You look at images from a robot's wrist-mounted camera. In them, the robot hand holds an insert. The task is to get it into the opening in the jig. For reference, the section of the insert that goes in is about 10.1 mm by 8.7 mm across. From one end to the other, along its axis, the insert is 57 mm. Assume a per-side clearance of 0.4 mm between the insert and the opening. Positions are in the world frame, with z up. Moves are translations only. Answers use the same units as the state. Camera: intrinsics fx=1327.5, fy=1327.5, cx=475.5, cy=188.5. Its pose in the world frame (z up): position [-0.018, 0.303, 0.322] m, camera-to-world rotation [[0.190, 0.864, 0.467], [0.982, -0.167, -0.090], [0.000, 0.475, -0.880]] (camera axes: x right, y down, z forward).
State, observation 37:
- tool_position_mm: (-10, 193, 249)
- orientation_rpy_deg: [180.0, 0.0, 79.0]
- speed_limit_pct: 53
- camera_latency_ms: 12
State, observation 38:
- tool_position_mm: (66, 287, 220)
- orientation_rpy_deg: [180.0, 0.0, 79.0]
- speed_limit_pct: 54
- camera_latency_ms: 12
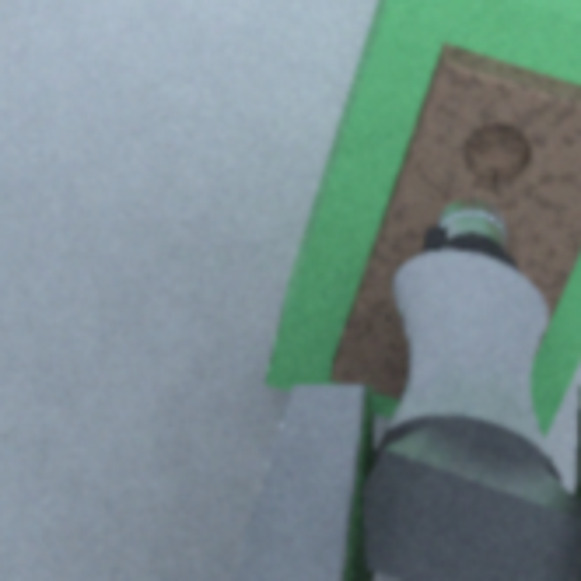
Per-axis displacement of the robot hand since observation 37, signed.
(76, 94, -29)
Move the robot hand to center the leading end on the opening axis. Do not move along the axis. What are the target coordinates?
(68, 290, 220)
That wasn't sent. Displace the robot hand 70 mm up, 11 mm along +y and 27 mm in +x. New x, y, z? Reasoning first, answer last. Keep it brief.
Now at (66, 287, 220)
Move by (27, 11, 70)
x: 66 + 27 = 93
y: 287 + 11 = 298
z: 220 + 70 = 290
Final answer: (93, 298, 290)
